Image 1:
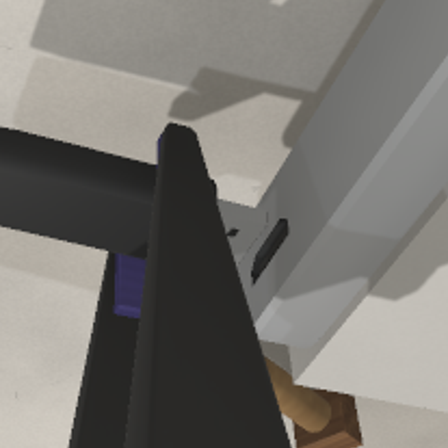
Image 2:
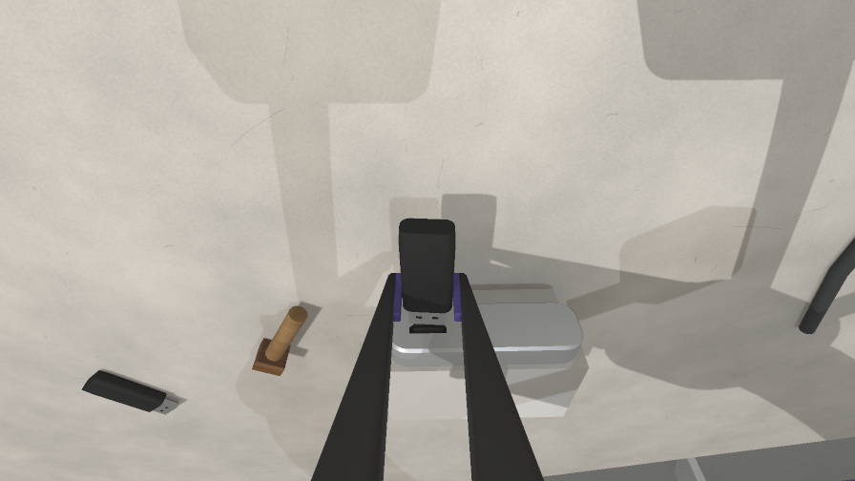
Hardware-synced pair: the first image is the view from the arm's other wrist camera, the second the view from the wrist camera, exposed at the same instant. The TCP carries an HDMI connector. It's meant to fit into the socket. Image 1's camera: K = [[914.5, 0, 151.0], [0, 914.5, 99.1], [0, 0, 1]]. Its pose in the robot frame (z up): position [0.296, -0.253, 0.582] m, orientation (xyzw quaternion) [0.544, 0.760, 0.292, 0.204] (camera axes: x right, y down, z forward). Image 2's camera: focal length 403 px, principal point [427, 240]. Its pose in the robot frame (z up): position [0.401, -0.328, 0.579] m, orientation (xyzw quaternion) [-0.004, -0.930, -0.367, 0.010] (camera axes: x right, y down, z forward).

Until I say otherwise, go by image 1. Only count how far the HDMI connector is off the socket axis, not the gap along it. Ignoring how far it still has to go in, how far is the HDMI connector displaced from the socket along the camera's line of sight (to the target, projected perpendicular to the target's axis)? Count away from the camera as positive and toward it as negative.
+1.1 mm
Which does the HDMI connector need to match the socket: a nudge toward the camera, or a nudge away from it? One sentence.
It needs a nudge toward the camera.
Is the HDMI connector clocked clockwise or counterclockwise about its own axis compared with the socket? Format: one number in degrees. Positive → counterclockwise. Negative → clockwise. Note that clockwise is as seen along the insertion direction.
-5
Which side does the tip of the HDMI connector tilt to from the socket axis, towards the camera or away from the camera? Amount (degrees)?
towards, 1 degree
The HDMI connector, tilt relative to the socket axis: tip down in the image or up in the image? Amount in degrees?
down, 1 degree
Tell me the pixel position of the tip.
[250, 237]
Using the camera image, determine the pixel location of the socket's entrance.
[268, 248]
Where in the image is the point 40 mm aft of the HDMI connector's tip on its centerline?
[6, 178]
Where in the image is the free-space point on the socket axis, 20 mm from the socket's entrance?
[150, 222]
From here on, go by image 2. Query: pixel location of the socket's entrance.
[427, 328]
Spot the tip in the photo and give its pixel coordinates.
[427, 319]
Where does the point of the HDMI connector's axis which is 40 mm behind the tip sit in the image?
[427, 242]
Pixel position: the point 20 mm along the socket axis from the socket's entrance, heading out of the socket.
[427, 295]
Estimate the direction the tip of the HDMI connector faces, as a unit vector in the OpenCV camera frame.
[0.00, 0.75, 0.66]
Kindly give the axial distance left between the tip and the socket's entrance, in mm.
3.1 mm
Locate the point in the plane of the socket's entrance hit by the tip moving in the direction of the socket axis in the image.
[427, 324]
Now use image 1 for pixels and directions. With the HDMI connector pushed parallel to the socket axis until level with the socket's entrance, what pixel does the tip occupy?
[267, 241]
